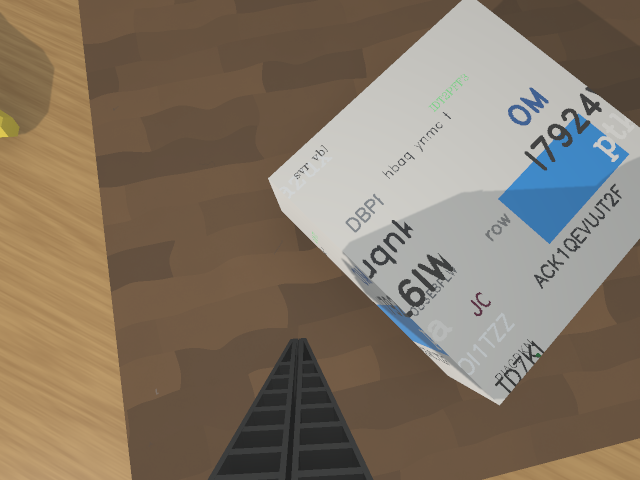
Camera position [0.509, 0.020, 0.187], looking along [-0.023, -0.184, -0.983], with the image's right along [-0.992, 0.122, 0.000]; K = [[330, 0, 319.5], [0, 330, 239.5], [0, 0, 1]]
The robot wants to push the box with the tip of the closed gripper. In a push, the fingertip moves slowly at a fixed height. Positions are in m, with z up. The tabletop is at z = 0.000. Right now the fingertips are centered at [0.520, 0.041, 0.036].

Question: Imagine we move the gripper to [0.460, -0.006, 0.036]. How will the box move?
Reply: It slides along with almost no turn.

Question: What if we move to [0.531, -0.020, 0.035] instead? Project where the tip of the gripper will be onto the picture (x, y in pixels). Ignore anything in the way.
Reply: [263, 222]
